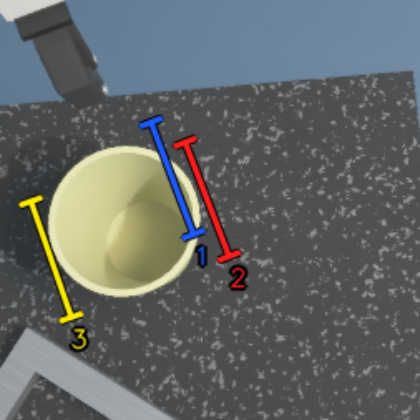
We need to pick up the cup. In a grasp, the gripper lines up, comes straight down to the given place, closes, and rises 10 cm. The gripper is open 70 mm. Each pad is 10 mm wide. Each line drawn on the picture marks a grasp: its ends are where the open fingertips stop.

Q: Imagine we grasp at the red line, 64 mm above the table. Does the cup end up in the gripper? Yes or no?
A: No
